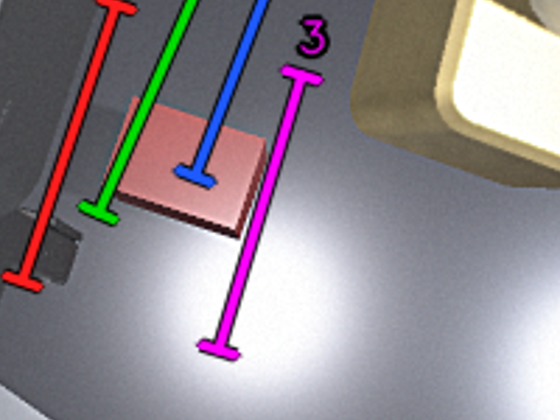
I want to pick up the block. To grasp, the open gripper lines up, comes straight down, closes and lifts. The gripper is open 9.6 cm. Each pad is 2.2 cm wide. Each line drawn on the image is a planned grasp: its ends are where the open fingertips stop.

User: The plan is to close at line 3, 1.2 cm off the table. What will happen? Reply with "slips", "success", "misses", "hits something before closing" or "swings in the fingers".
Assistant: success
